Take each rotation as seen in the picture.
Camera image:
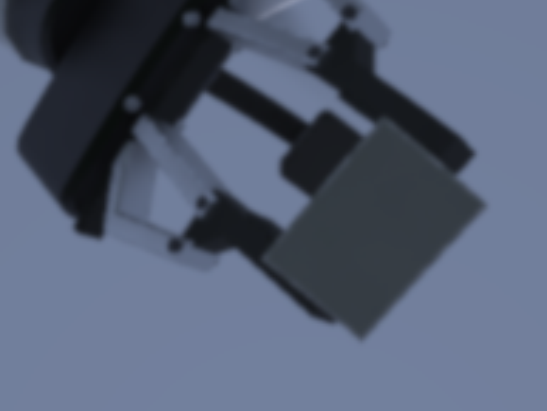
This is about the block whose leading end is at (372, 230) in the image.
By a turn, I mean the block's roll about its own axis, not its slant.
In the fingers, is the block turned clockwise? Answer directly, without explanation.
yes
